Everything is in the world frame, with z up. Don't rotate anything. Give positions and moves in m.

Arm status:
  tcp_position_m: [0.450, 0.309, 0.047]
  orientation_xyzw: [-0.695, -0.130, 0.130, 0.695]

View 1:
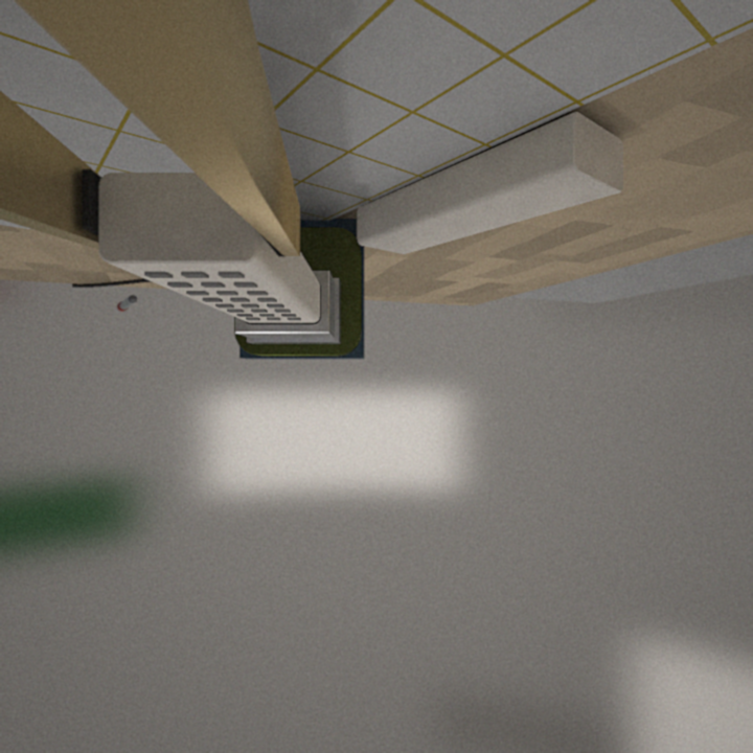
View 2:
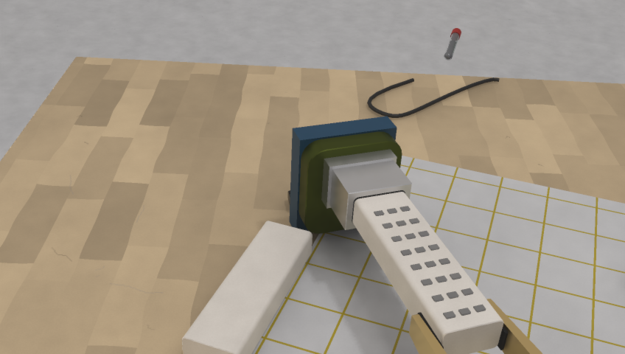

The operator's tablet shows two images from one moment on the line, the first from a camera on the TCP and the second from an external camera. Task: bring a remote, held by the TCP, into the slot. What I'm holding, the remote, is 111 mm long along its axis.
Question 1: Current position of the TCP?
[0.450, 0.309, 0.047]
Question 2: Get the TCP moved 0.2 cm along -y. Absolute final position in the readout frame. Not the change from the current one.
[0.450, 0.307, 0.047]
